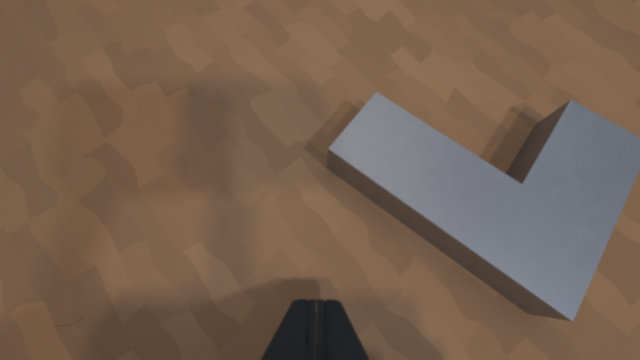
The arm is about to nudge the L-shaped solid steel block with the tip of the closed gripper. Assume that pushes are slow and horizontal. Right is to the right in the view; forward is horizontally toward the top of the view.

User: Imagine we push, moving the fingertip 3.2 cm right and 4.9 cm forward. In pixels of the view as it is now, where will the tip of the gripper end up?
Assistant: [405, 158]

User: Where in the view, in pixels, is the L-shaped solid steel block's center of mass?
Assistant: [487, 190]

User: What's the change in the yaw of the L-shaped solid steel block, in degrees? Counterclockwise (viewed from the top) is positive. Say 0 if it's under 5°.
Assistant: -19
